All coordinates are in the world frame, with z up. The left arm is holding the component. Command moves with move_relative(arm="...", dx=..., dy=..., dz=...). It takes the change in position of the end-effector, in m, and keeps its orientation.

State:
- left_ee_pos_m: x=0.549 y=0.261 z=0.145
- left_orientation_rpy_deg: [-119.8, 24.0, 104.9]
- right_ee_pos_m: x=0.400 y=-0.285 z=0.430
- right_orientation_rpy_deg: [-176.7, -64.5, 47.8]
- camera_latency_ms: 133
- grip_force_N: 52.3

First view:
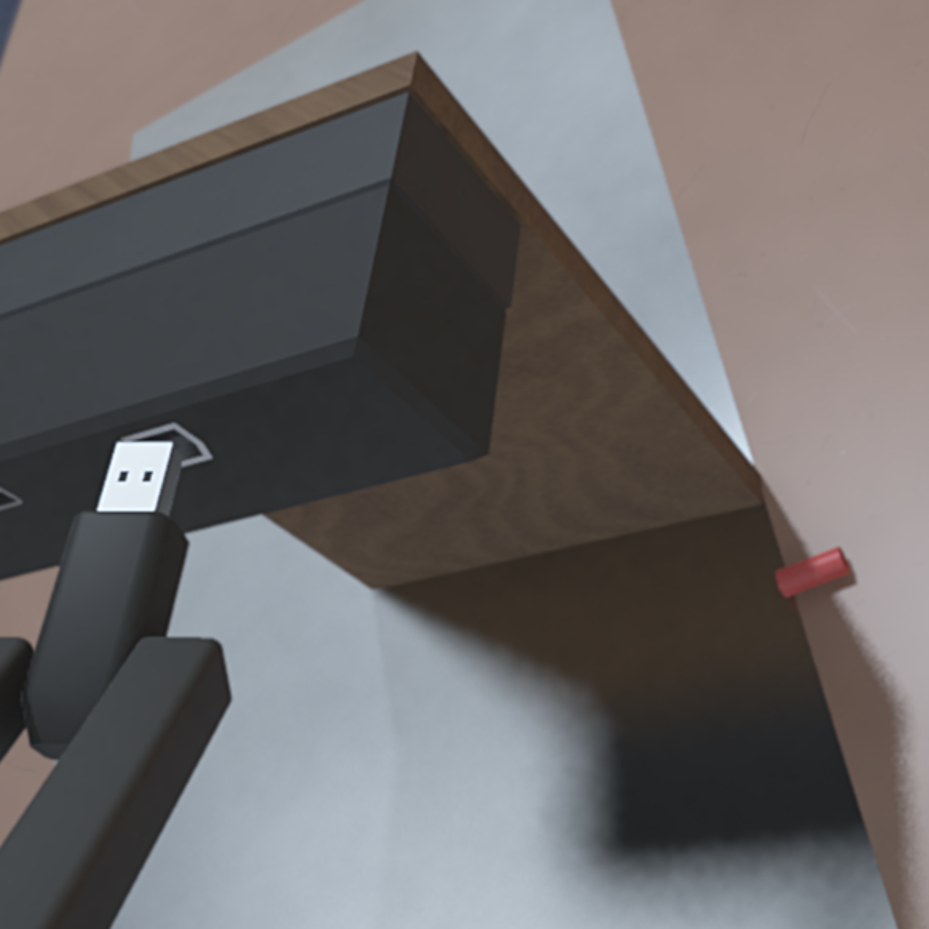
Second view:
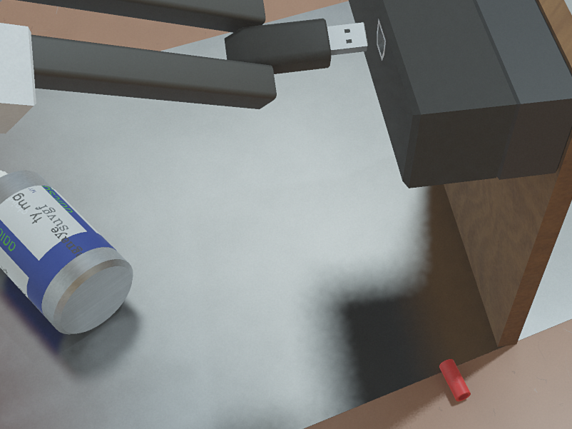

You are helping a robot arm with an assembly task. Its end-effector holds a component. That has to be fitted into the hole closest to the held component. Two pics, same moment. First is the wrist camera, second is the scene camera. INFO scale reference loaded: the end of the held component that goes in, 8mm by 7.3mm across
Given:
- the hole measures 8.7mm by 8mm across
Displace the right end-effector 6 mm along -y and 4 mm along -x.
move_relative(arm="right", dx=-0.004, dy=-0.006, dz=0.000)
